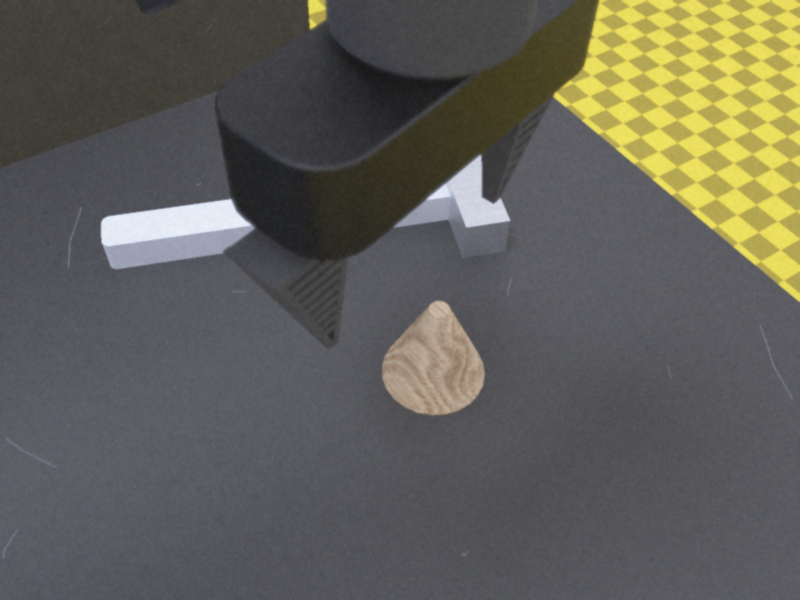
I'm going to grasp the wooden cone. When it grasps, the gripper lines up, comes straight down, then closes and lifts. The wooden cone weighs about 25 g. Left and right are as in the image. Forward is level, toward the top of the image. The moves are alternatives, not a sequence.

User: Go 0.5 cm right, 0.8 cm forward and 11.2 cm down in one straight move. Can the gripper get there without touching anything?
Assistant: Yes

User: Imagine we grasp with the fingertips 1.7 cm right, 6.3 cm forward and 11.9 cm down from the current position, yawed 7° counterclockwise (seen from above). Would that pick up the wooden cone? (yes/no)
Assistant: yes

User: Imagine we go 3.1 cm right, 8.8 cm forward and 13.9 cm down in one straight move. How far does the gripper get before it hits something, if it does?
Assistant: About 15.7 cm

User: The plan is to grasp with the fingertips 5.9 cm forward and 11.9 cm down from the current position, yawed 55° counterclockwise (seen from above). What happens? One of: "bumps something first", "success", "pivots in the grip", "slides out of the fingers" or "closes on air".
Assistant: closes on air

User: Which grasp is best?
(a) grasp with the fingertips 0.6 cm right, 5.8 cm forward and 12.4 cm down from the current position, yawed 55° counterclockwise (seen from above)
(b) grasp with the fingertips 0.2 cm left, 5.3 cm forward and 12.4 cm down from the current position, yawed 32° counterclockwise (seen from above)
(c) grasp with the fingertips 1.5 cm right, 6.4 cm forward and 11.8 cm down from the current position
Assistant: (c)

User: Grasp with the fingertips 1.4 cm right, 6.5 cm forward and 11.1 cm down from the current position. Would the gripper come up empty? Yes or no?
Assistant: No

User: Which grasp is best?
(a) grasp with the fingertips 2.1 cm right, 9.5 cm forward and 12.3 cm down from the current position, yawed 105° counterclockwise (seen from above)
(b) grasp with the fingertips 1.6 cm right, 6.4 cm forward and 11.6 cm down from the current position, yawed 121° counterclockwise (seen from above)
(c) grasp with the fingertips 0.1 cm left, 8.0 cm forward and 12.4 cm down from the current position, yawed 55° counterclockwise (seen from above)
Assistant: (b)

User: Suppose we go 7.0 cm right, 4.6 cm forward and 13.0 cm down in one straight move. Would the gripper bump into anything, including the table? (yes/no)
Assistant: no

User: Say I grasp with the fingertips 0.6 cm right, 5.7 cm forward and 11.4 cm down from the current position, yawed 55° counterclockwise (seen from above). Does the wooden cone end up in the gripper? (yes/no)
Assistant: no

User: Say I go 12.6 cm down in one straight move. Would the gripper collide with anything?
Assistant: No.
